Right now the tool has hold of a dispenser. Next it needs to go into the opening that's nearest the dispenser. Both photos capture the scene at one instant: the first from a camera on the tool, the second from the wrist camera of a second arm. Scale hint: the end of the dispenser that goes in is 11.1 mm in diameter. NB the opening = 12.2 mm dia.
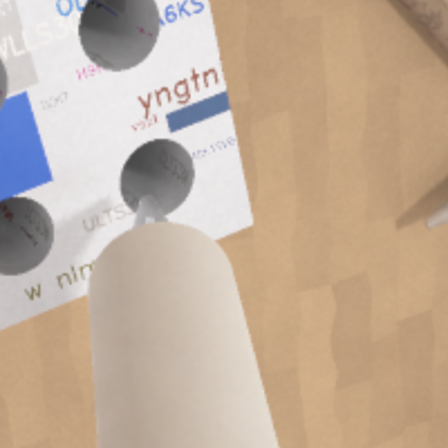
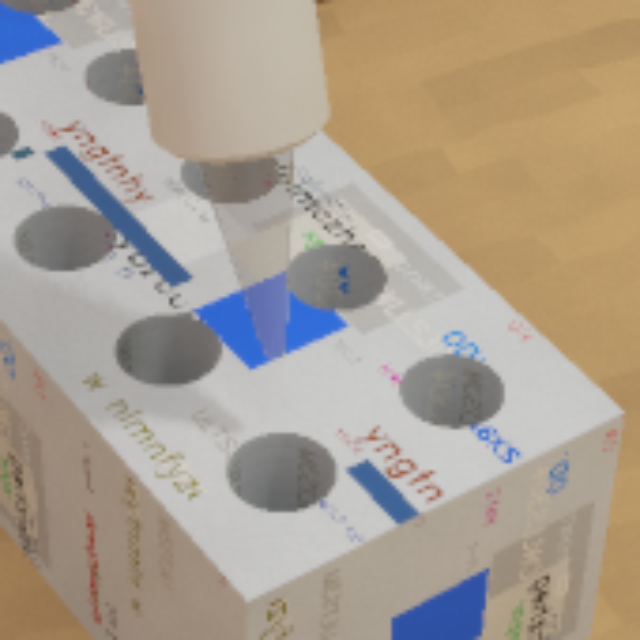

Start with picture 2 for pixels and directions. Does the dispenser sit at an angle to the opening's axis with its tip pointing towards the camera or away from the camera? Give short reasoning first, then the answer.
If it were straight, the dispenser would be seen about 47° from end-on
It's seen about 64° from end-on
Its rear end leans 64 - 47 = 17° away from the camera, so its tip points towards the camera
Answer: towards

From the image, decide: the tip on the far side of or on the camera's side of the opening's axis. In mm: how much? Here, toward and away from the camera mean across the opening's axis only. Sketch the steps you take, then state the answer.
Picture 2: tip at [275, 354], opening at [281, 471]
Picture 1: tip at [147, 202], opening at [157, 178]
Let g be the gap along the axis, d the offset away from picture 2's camera, and s the offset to the right in picture 2
s ≈ -0.9 mm
In picture 2 it looks 12.7 mm out along the axis: 0.69 g + 0.72 d = 12.7
In picture 1 it looks 1.0 mm out along the axis: 0.5 g - 0.79 d - 0.35 s = 1.0
Solving: g = 11.6 mm, d = 6.5 mm
Answer: far side, 6.5 mm

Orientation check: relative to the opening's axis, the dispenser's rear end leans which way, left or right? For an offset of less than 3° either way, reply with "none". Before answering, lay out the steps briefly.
Tip at [275, 354]
30 mm back along its center line: [236, 96]
If it were straight, that would be at [278, 136]
The difference has a component of 43.1 px left
At about 9.92 px/mm, that's 43.1 / 9.92 = 4.3 mm
Its rear end leans asin(4.3 / 30) = 8° that way, so its tip points right
Answer: left

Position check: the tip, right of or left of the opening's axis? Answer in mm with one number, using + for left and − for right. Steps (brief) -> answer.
Tip at [275, 354], opening at [281, 471]
Gap along the axis ≈ 11.6 mm
Pushed straight in, it lands at [274, 430]
Its miss has a component of 8.0 px left
Scale that way ≈ 9.05 px/mm
Offset = 8.0 / 9.05 = 0.9 mm
Answer: +0.9

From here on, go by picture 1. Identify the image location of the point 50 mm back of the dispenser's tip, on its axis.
[176, 384]

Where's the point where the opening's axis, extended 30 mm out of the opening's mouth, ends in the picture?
[243, 253]

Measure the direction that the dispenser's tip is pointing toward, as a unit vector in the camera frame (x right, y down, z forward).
[-0.09, -0.59, 0.80]

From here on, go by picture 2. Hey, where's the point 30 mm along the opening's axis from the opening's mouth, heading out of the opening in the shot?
[285, 267]

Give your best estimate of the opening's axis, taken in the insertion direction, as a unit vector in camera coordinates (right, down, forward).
[-0.09, 0.72, 0.69]

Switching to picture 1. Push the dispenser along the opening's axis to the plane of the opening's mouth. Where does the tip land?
[117, 175]

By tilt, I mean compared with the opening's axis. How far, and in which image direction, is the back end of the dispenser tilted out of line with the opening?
18° to the left

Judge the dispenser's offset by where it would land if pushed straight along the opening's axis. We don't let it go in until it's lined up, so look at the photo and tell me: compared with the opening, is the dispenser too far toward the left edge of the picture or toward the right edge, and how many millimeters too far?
Toward the left edge, 6.4 mm

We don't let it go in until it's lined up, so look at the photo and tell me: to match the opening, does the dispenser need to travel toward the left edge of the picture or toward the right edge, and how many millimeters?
Toward the right edge, 6.4 mm
